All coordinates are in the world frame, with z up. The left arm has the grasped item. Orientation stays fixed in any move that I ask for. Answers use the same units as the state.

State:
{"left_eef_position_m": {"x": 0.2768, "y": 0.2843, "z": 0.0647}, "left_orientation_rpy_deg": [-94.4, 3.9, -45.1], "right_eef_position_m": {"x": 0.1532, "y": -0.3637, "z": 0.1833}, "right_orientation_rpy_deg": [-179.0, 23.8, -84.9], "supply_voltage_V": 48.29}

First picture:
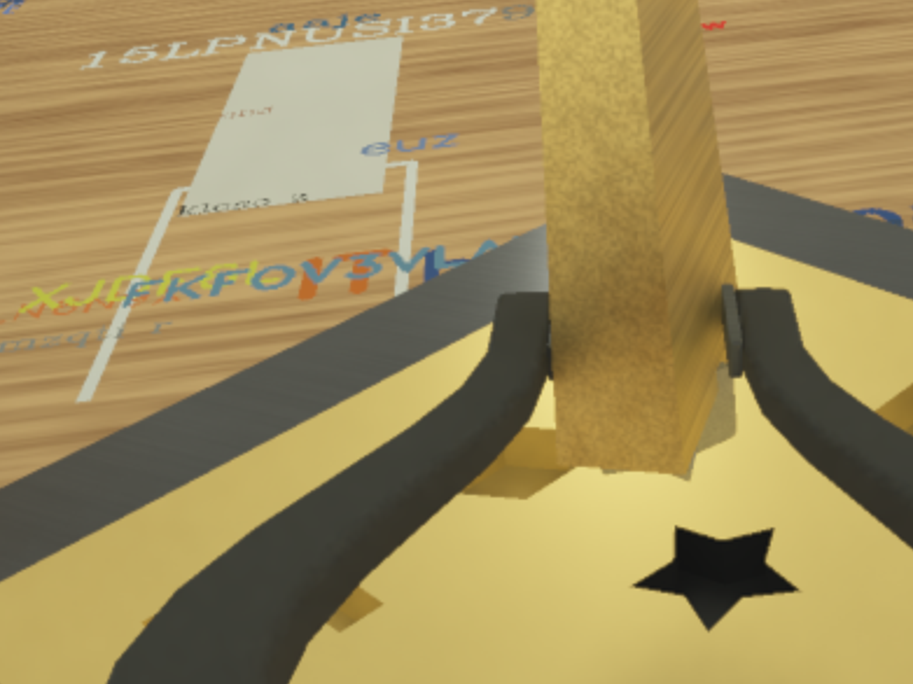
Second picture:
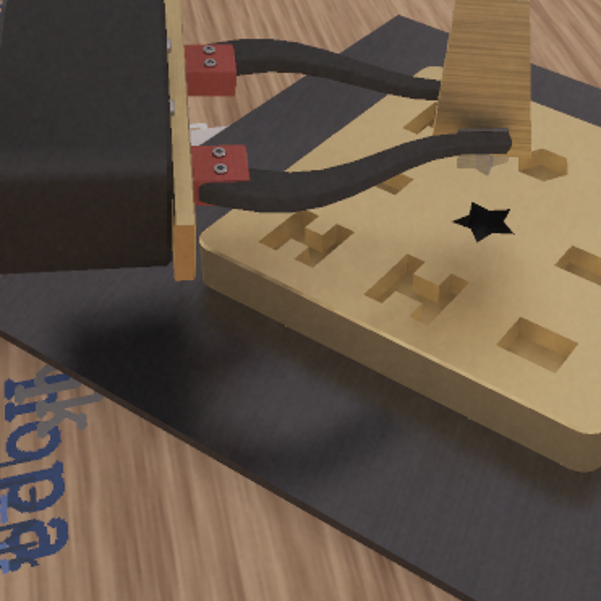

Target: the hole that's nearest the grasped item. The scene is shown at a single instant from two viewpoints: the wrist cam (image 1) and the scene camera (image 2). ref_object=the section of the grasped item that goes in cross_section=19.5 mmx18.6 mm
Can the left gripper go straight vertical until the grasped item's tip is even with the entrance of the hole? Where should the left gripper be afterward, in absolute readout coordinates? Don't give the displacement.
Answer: {"x": 0.2768, "y": 0.2843, "z": 0.0410}

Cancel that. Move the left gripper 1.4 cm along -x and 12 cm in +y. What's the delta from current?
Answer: {"x": -0.0140, "y": 0.1200, "z": 0.0000}
